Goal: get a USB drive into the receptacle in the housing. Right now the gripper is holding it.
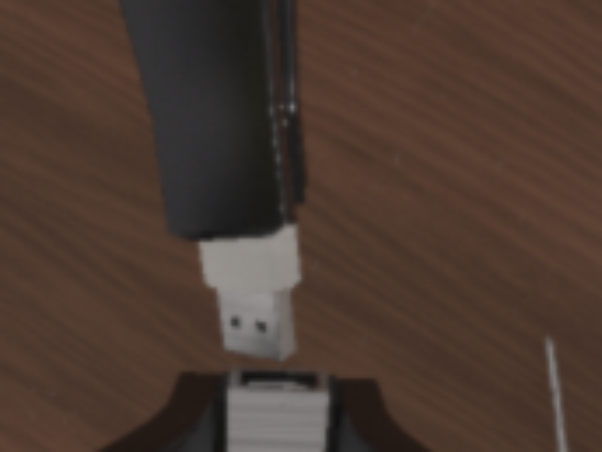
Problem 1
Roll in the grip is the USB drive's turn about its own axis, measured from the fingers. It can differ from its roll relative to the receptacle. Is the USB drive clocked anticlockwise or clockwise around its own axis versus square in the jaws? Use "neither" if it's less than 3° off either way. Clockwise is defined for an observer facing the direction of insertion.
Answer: Clockwise

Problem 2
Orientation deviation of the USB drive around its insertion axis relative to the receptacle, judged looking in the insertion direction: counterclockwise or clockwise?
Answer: clockwise

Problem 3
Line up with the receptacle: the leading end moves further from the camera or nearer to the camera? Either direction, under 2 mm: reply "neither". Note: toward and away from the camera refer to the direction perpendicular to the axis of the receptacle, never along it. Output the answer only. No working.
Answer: Nearer

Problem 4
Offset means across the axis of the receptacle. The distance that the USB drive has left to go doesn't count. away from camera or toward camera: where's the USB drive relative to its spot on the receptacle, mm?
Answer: away from camera, 3.0 mm

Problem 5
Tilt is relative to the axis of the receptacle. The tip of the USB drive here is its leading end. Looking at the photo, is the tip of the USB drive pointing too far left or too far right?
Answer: It's pointing too far right.

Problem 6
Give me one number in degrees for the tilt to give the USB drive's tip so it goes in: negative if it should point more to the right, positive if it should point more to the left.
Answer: +7°

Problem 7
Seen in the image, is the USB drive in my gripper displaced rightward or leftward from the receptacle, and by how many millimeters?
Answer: Leftward, 3.3 mm

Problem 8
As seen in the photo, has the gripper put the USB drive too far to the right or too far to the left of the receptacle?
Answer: It has put it too far to the left.

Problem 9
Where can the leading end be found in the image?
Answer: (260, 351)

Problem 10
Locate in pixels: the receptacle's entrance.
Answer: (278, 379)

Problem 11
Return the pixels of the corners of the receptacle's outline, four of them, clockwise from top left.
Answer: (241, 370), (315, 373), (316, 387), (240, 384)

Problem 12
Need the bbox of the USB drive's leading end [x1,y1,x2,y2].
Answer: [224, 340, 296, 362]

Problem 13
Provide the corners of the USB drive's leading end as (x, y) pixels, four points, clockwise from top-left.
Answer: (224, 350), (240, 340), (296, 351), (281, 362)

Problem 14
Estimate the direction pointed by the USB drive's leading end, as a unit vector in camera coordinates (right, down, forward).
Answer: [0.12, 0.91, 0.39]

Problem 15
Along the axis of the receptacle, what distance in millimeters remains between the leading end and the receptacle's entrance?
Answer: 3.6 mm

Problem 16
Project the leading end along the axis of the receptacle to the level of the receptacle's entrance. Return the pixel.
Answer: (259, 370)
